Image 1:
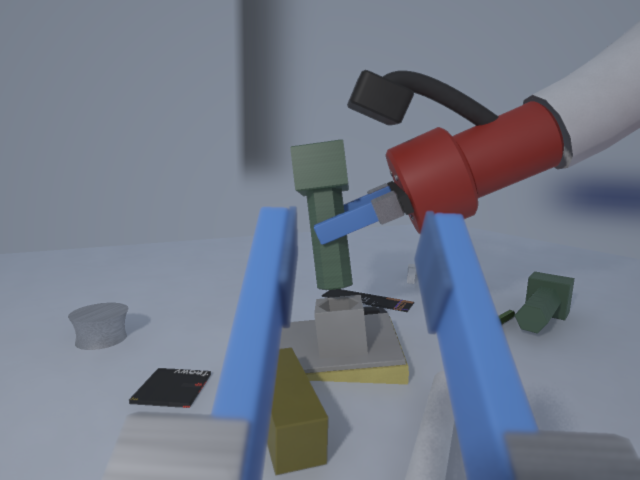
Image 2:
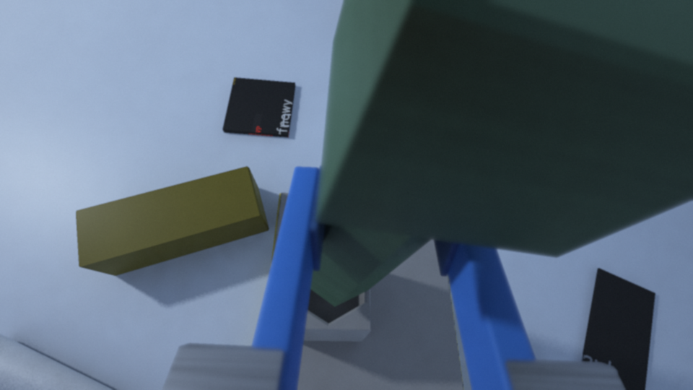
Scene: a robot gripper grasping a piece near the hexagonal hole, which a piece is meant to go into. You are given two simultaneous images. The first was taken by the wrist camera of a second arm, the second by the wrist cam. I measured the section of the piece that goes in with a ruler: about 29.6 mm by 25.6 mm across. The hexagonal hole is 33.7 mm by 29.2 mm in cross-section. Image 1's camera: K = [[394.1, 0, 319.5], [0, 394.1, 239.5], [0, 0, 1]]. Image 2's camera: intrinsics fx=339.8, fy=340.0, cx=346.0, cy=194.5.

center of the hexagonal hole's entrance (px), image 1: (338, 303)
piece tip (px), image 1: (335, 287)
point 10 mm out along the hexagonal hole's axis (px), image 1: (337, 292)
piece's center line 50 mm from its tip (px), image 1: (328, 227)
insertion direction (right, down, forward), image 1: [0.11, 0.98, 0.19]
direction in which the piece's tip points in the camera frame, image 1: [0.12, 0.99, 0.00]
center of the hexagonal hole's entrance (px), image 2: (330, 280)
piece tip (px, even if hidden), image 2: (336, 268)
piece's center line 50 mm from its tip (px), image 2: (379, 211)
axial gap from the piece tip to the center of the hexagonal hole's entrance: 13 mm
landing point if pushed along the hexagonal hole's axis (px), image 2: (335, 277)
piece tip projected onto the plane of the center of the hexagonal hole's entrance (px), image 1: (336, 302)

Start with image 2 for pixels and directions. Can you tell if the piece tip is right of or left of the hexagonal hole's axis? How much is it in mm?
right, 2 mm

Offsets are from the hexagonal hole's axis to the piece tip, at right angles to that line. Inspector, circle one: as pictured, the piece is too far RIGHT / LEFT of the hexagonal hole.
Right

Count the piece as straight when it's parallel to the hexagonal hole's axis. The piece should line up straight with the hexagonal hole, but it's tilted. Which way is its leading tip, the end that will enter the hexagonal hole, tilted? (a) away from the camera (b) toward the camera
b

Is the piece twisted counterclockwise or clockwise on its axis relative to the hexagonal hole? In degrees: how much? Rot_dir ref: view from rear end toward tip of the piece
clockwise, 2°

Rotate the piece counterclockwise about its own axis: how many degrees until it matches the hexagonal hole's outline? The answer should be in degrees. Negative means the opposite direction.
2

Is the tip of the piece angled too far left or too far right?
Too far left

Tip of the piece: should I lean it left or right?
Right.

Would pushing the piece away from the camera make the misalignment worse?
Yes

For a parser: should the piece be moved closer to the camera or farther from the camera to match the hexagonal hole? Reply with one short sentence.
It should be moved closer to the camera.

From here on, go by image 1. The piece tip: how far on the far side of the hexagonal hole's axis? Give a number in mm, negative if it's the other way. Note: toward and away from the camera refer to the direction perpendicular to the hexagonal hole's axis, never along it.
2

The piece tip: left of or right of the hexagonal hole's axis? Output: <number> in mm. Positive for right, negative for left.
-1

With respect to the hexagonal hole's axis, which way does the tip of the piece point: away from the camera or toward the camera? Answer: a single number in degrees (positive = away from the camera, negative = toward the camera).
-11

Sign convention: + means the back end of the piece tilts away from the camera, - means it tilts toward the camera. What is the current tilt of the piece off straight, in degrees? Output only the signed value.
+11
